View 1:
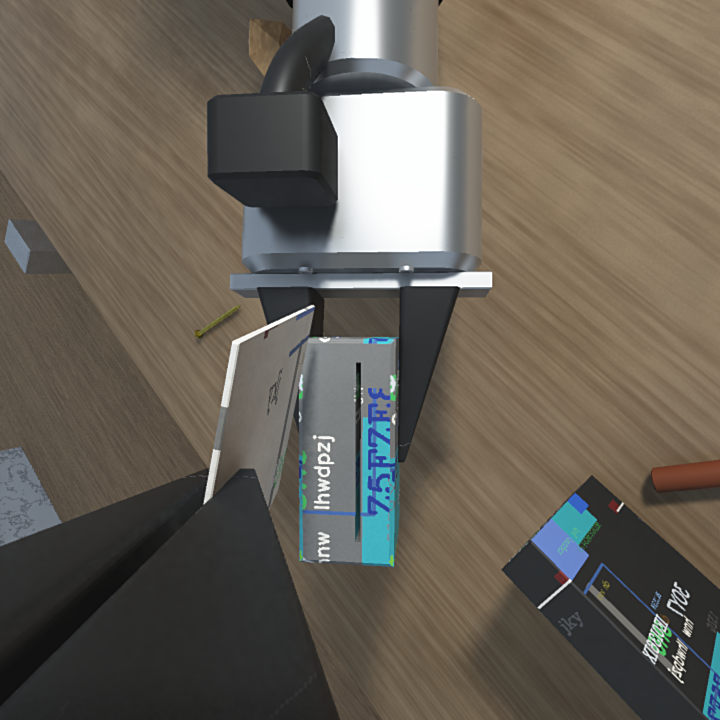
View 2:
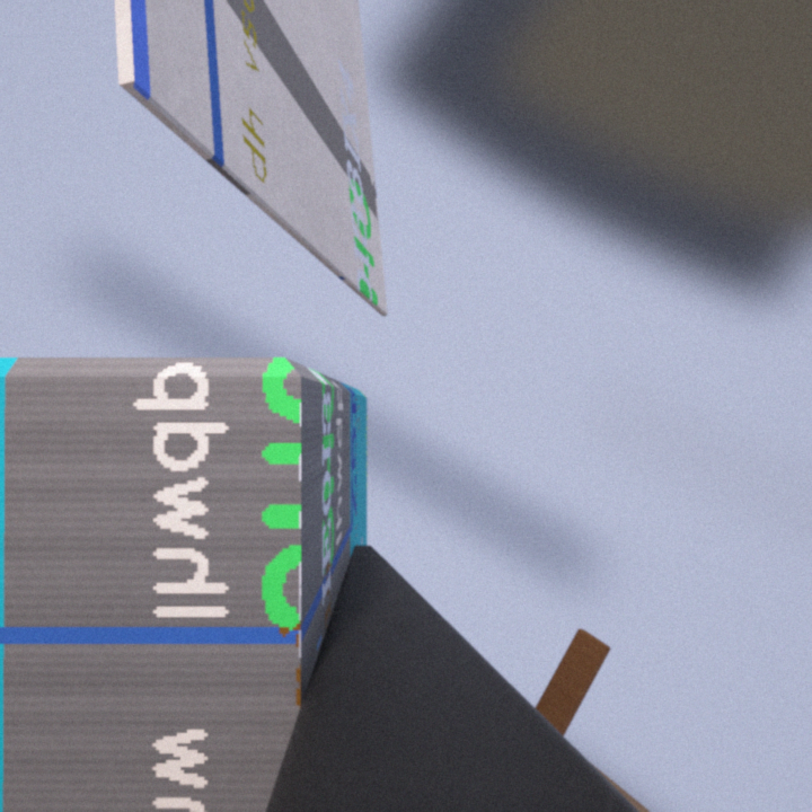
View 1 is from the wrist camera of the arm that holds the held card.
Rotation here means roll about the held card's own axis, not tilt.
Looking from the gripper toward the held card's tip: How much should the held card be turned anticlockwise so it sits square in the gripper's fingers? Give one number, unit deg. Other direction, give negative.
12
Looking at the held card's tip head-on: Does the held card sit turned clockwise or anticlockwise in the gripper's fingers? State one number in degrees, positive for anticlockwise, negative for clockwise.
12
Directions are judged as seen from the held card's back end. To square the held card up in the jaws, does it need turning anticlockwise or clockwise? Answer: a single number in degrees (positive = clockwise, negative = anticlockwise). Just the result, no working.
-12
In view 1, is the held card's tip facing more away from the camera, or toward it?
Away
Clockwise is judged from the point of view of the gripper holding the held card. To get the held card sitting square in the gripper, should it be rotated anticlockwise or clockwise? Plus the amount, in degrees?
12 degrees anticlockwise
